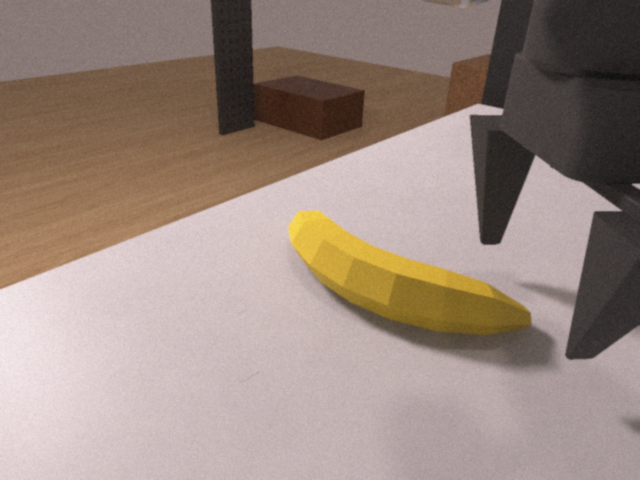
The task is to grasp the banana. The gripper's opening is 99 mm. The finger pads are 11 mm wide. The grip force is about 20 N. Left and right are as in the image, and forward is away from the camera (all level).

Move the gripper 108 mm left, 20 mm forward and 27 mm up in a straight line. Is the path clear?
Yes
